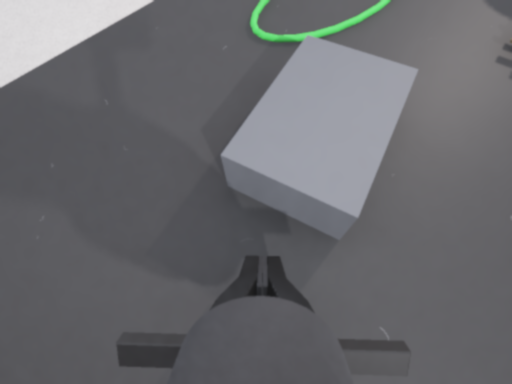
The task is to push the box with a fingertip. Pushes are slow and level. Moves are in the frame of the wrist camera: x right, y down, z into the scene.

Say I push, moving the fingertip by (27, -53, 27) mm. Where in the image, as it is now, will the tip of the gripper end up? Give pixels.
(300, 177)

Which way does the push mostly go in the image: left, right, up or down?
up

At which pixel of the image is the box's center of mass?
(322, 128)

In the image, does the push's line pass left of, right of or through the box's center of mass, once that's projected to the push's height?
Through it

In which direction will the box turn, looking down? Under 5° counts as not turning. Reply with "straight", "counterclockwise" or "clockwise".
straight

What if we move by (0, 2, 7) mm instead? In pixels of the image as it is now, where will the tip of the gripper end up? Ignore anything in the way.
(262, 265)

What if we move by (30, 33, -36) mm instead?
(330, 356)
